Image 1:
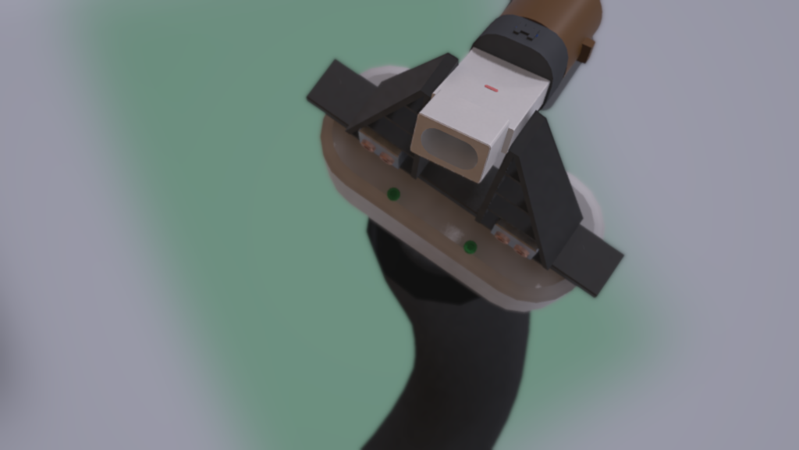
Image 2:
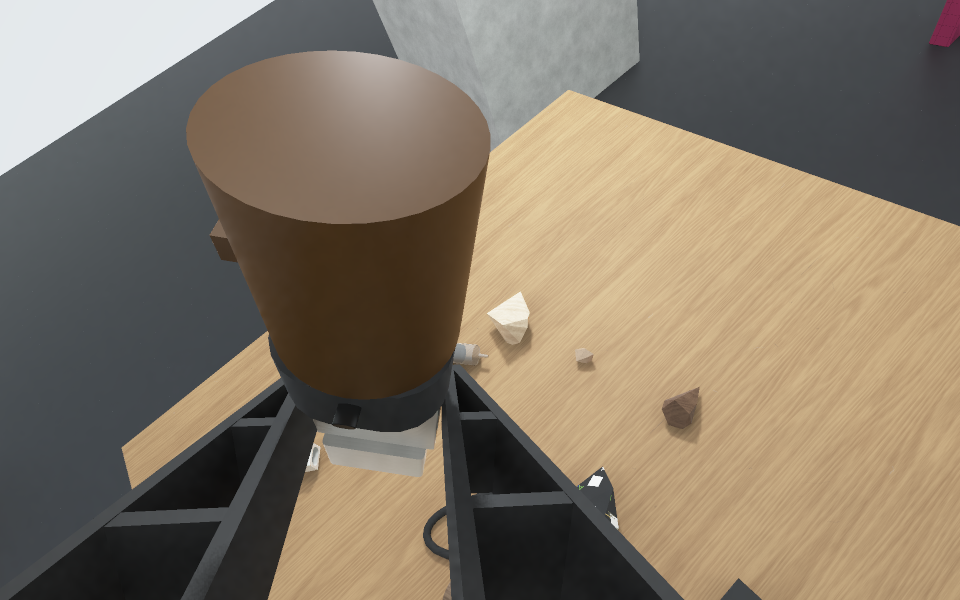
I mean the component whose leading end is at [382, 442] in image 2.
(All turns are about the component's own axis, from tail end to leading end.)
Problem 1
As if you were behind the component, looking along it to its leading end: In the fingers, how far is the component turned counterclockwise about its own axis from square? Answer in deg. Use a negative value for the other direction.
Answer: -10.5

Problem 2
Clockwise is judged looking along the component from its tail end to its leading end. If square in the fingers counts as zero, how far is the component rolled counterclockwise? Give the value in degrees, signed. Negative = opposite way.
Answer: -10.5

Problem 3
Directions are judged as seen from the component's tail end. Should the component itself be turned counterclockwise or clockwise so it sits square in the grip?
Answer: Counterclockwise

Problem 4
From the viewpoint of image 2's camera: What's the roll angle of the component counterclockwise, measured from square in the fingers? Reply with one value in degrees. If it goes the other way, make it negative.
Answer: -10.5
